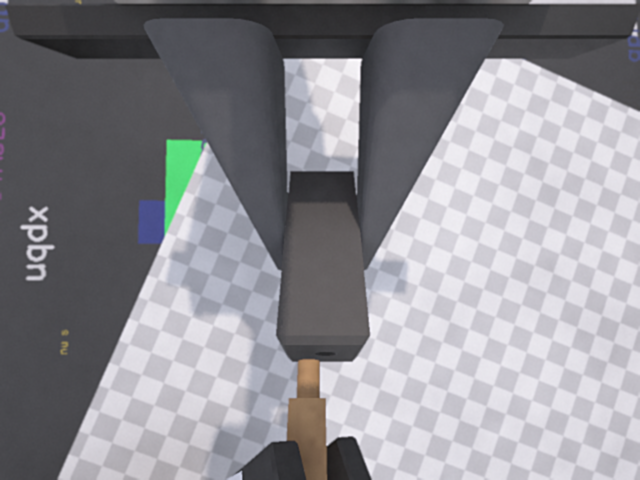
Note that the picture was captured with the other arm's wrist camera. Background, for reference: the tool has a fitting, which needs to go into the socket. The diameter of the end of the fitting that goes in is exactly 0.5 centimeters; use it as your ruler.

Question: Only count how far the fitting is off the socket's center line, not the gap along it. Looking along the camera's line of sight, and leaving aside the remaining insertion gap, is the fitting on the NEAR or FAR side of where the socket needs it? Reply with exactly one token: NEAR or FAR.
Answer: NEAR
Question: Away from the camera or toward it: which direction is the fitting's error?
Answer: Toward the camera.
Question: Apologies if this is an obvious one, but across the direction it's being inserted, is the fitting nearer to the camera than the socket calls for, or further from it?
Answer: nearer
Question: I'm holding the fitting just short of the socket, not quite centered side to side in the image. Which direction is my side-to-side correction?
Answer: Rightward.
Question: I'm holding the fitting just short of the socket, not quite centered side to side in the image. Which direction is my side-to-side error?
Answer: Leftward.
